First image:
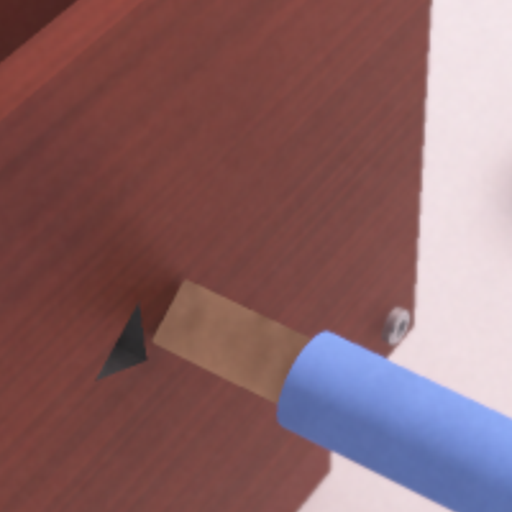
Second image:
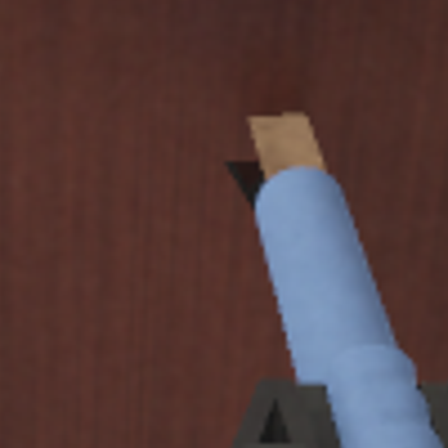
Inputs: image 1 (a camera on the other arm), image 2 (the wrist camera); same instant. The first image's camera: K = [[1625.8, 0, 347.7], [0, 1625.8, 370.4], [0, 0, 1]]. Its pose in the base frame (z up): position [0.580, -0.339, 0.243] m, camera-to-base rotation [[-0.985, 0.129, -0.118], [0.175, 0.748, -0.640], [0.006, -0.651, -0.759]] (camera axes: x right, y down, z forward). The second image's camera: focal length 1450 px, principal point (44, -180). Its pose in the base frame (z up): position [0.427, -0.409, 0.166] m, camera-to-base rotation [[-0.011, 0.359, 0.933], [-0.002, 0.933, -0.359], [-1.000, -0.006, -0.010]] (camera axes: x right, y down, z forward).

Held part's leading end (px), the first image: (175, 315)
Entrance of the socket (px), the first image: (127, 347)
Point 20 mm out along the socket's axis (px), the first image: (330, 451)
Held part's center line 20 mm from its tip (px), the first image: (375, 413)
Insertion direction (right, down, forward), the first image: [-0.84, -0.41, 0.35]
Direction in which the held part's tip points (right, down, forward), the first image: [-0.85, -0.41, 0.33]
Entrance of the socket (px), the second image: (257, 177)
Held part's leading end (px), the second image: (276, 129)
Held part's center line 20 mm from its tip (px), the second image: (313, 251)
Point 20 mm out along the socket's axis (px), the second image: (288, 307)
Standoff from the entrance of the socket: 0.2 mm
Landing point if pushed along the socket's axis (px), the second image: (275, 128)
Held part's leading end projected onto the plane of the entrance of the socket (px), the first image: (173, 314)

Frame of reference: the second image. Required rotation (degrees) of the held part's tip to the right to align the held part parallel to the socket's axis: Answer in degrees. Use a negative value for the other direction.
1

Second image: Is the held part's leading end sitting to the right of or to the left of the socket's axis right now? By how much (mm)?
3.2 mm right

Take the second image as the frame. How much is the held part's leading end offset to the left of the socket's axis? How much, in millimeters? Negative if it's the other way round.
-3.2

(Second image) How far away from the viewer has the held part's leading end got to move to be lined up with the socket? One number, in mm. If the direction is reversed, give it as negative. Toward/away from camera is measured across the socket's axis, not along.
5.5

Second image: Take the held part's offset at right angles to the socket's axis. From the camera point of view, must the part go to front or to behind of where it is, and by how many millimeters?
To behind, 5.5 mm

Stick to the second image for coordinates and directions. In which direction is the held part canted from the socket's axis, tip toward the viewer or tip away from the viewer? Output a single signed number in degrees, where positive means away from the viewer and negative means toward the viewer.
1

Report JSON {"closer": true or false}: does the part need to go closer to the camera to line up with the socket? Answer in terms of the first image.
{"closer": true}
